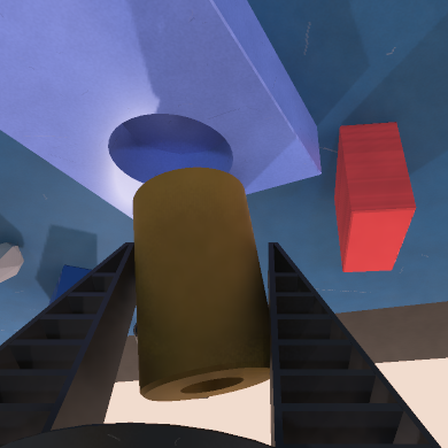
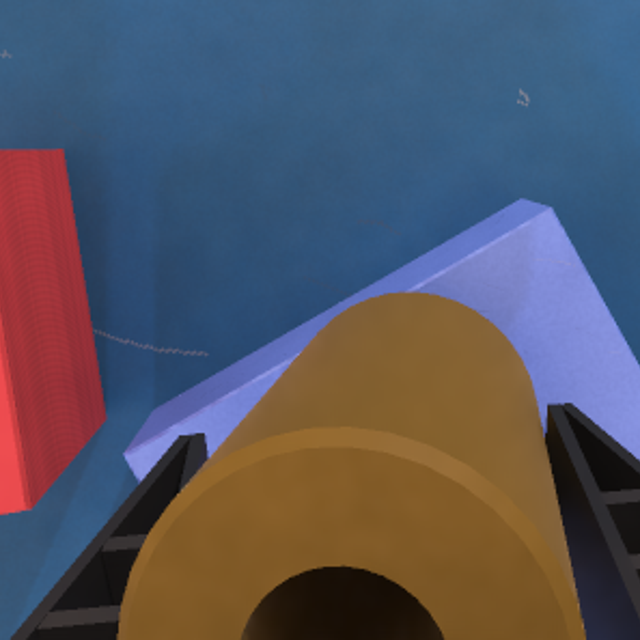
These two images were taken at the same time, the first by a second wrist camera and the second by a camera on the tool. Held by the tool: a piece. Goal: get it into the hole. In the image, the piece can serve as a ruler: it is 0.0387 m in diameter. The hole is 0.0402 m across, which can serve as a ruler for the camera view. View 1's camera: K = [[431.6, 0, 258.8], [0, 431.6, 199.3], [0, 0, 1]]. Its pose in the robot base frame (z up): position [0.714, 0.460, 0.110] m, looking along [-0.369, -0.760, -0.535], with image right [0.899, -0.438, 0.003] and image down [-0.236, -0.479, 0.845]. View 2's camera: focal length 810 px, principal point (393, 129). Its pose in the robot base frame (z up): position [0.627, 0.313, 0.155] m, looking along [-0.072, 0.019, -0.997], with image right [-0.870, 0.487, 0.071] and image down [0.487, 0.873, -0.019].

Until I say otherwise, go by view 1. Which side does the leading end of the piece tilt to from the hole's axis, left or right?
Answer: Left
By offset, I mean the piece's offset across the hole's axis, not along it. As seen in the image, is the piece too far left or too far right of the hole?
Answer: Too far right
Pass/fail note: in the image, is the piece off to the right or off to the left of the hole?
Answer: Off to the right
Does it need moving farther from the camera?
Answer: No.
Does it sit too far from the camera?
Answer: Yes.
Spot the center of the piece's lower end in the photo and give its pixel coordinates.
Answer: (190, 201)
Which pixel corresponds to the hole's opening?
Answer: (171, 156)
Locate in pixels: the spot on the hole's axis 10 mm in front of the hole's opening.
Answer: (168, 181)
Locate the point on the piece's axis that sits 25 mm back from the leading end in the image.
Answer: (198, 266)
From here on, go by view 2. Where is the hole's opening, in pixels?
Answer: (440, 494)
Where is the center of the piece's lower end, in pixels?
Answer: (411, 417)
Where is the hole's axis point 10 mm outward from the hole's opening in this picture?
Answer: (449, 523)
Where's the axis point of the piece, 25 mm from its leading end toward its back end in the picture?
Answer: (393, 486)
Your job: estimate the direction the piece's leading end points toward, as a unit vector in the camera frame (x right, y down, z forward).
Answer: [0.11, 0.02, 0.99]
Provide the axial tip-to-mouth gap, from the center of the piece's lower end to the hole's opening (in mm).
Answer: 7.6
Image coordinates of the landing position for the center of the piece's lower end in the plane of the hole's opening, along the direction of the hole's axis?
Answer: (407, 402)
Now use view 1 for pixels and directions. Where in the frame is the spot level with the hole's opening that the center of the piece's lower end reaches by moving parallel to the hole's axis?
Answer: (192, 183)
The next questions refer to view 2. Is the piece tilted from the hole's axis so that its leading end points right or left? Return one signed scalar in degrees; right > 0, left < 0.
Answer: +10
